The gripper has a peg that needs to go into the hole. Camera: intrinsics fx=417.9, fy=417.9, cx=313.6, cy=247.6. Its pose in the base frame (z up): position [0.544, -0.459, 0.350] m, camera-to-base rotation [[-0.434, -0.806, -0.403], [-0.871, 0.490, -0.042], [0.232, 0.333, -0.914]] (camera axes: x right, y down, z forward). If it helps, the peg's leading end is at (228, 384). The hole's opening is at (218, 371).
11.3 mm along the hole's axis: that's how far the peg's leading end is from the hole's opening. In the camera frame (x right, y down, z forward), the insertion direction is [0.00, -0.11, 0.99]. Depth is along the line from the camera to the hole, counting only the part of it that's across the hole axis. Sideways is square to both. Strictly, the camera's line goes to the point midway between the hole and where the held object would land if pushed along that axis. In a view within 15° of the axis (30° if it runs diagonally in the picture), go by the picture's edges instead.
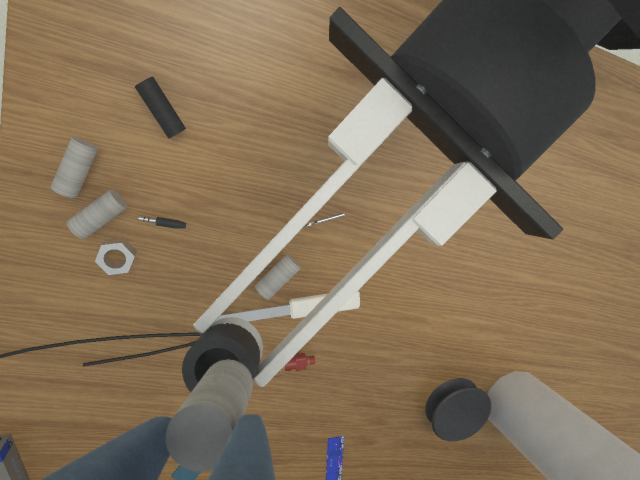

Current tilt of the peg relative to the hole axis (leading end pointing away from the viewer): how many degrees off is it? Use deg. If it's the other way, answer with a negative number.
4.6
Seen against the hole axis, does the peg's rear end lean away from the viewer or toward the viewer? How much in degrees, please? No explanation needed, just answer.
4.6° toward
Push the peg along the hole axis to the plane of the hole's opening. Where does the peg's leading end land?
(234, 371)
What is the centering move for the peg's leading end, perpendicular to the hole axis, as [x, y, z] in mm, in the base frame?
[3.0, 5.3, -1.5]
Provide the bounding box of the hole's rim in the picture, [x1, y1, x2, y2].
[194, 348, 241, 393]
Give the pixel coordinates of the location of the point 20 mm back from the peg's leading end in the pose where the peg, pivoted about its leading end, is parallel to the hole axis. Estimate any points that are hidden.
(215, 411)
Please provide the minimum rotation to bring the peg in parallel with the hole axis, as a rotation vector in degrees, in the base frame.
[-3, -3, 1]
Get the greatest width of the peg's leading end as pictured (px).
50
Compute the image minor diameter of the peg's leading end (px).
49
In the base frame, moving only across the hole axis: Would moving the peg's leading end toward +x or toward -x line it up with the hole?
+x
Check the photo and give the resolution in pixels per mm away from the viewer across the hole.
2.5
